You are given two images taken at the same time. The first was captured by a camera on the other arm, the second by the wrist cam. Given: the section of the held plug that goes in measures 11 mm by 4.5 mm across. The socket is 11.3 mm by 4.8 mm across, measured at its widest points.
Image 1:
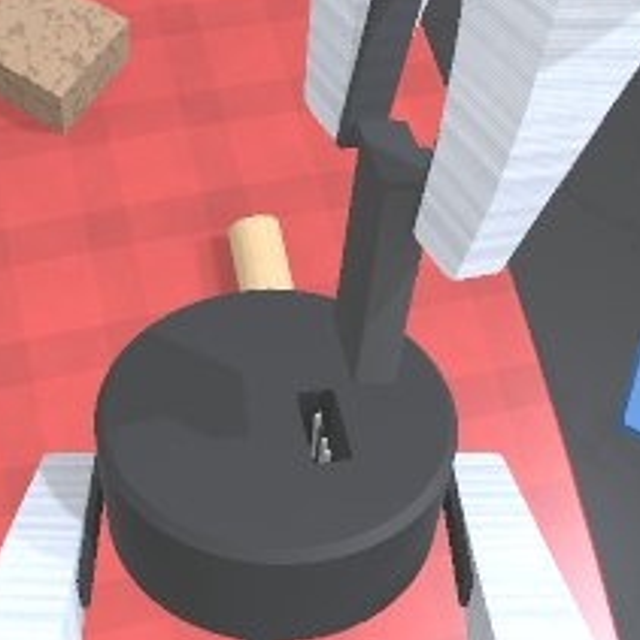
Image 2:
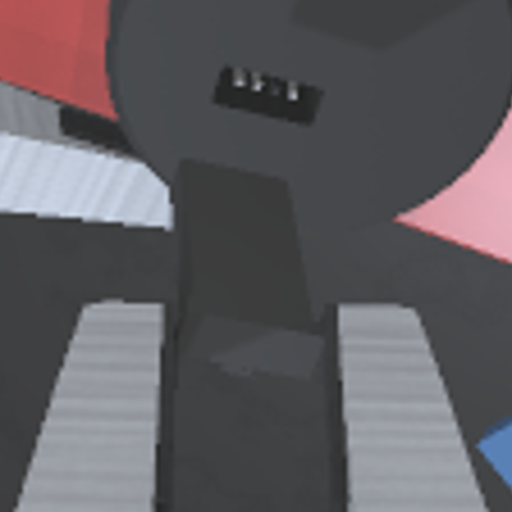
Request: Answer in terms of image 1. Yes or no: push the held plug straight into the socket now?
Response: No. Tilt the held plug's back end 2 degrees left and 4 degrees toward the camera, pivoting on its tip. Move the held plug 3.3 mm left and 3.6 mm away from the camera. Then slide it straight in.
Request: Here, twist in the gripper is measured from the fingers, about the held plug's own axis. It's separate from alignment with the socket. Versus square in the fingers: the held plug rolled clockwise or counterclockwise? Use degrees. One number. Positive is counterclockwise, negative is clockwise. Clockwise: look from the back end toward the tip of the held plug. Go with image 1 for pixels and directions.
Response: -17
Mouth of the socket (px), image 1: [323, 425]
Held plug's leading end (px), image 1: [362, 349]
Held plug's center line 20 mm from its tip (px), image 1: [390, 192]
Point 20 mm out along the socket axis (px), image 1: [336, 302]
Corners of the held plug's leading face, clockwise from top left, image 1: [332, 317], [372, 315], [395, 384], [352, 386]
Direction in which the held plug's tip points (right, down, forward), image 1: [-0.07, 0.68, 0.73]
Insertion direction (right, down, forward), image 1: [-0.02, 0.64, 0.77]
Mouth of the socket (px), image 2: [267, 96]
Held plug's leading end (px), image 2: [228, 185]
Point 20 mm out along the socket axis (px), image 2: [280, 193]
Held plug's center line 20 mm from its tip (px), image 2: [245, 314]
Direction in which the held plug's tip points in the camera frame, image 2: [-0.09, -0.66, 0.75]
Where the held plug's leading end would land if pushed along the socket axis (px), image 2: [222, 103]
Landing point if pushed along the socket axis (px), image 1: [348, 451]
